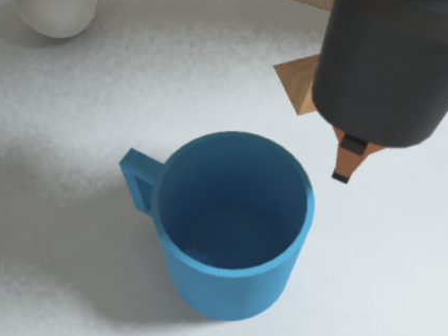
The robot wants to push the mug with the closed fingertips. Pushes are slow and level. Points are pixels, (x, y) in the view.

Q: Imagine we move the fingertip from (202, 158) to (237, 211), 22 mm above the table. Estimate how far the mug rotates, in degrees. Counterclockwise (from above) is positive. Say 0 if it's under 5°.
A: -21
